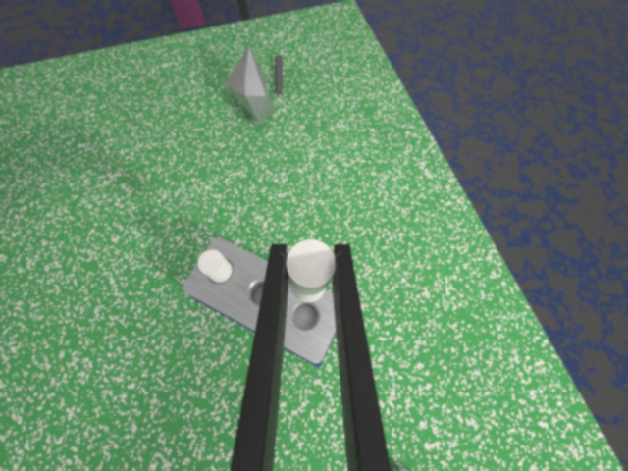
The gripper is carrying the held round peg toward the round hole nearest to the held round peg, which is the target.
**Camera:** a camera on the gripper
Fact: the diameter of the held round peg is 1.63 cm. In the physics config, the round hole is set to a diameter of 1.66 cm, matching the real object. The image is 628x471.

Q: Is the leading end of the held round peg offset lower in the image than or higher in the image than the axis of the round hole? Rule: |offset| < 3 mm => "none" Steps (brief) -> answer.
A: Tip at (307, 284), round hole at (305, 315)
Gap along the axis ≈ 75.0 mm
Pushed straight in, it lands at (308, 307)
Its miss has a component of 7.4 px toward the top of the picture
Scale that way ≈ 1.51 px/mm
Offset = 7.4 / 1.51 = 4.9 mm
So: Higher
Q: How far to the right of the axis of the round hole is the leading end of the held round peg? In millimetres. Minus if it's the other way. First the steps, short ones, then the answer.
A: Tip at (307, 284), round hole at (305, 315)
Gap along the axis ≈ 75.0 mm
Pushed straight in, it lands at (308, 307)
Its miss has a component of 3.0 px right
Scale that way ≈ 1.47 px/mm
Offset = 3.0 / 1.47 = 2.0 mm
So: 2.0
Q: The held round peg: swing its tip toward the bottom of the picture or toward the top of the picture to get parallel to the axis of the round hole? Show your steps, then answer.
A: Tip at (307, 284)
30 mm back along its center line: (310, 269)
If it were straight, that would be at (307, 266)
The difference has a component of 3.1 px toward the bottom of the picture
At about 2.7 px/mm, that's 3.1 / 2.7 = 1.1 mm
Its back end leans asin(1.1 / 30) = 2° that way, so its tip points toward the top of the picture
So: Down
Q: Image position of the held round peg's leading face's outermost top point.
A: (308, 266)
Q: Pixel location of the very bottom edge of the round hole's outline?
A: (305, 328)
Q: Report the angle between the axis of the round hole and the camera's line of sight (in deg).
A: 7°
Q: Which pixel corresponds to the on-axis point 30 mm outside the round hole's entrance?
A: (305, 309)
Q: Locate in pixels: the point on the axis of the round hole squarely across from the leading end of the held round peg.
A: (303, 294)
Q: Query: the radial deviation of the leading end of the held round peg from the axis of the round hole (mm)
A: 5.3 mm
